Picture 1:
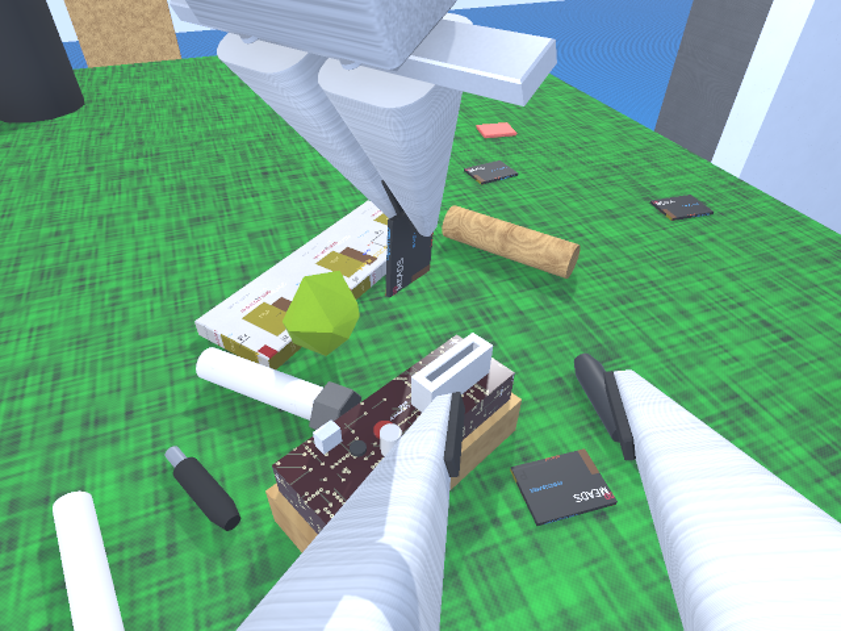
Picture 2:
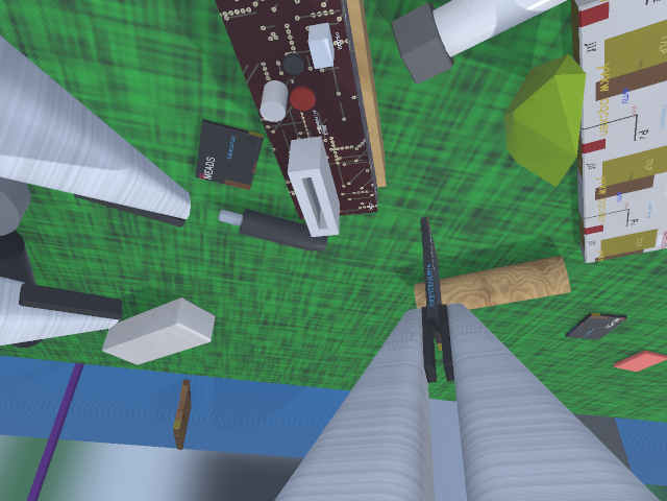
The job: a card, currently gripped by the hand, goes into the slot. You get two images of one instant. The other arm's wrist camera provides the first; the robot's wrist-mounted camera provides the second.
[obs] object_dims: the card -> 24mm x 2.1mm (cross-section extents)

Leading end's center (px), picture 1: [408, 283]
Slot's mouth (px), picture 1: [453, 360]
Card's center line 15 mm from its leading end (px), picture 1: [410, 249]
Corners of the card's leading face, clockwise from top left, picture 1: [385, 296], [425, 268], [429, 271], [389, 298]
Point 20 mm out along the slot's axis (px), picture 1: [456, 316]
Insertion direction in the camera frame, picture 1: [-0.01, 0.75, 0.66]
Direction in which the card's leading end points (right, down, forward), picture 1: [-0.06, 0.76, 0.64]
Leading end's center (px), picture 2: [429, 239]
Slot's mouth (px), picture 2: [315, 205]
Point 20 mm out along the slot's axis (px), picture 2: [311, 258]
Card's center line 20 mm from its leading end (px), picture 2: [434, 296]
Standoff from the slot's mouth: 8.5 mm
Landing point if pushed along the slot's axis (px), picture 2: [427, 218]
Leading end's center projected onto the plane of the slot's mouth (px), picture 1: [408, 300]

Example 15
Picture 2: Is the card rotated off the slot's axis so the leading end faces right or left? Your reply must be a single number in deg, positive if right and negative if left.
1

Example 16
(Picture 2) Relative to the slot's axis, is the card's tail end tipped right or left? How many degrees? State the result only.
1 degree left

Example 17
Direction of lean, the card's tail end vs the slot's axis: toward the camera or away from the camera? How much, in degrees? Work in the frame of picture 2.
3 degrees away

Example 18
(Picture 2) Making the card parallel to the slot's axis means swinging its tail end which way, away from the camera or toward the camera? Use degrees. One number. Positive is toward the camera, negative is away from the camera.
3

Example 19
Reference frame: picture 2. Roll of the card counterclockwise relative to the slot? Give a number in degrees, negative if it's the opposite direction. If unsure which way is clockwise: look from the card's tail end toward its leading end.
6

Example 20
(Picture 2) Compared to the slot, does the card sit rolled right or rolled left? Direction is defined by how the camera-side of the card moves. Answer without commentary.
Left

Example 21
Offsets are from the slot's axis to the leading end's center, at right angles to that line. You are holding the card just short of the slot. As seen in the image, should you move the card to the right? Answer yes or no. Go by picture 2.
No

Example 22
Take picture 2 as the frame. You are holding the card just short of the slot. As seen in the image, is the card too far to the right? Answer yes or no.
Yes

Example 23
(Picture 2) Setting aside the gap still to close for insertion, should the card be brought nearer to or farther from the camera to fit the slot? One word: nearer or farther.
nearer

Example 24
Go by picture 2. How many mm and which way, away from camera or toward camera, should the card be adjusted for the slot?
8.0 mm toward the camera.
